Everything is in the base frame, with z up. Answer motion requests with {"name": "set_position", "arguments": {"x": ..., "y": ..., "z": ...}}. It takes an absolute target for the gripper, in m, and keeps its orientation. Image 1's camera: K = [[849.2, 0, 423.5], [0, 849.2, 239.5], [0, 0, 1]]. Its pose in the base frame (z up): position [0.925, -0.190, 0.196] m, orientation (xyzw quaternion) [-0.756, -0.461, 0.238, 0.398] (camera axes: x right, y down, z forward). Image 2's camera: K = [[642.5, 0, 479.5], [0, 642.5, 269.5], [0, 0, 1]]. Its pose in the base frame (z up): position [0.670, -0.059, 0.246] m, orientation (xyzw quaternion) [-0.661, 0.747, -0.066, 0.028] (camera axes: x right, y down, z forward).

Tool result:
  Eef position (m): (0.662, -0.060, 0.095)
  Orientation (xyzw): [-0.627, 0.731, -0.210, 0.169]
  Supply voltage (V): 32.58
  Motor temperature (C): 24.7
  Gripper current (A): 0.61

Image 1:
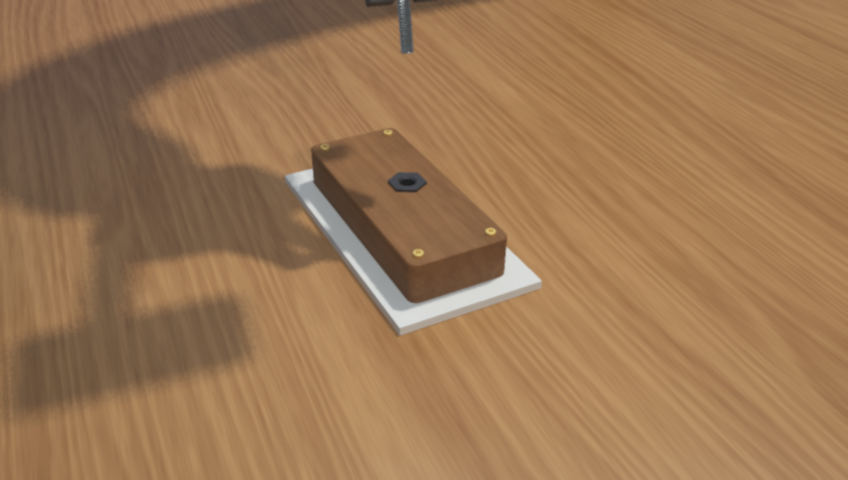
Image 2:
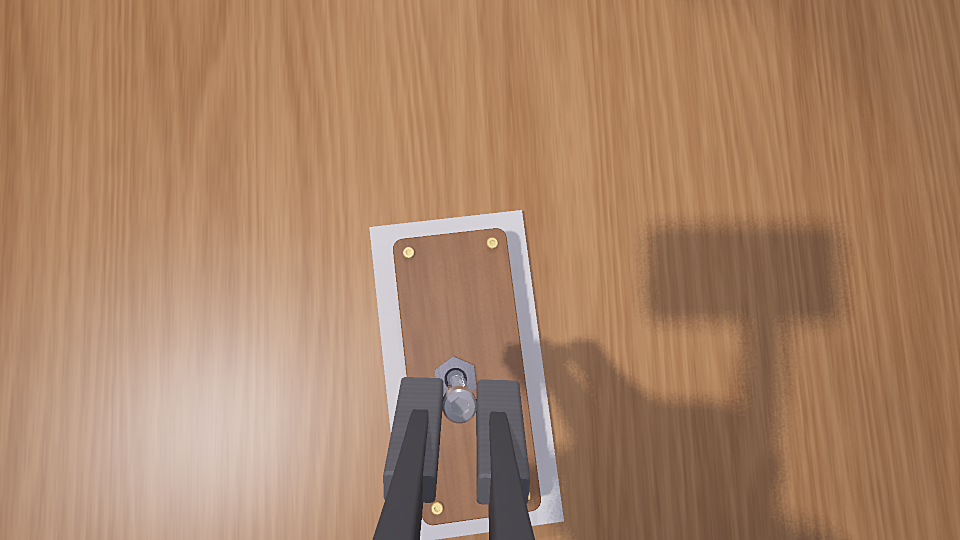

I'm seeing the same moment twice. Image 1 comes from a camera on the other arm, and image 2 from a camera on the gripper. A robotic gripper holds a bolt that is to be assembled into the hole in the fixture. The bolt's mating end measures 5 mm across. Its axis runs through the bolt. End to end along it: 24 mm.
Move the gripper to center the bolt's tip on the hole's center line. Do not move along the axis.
{"name": "set_position", "arguments": {"x": 0.661, "y": -0.060, "z": 0.095}}
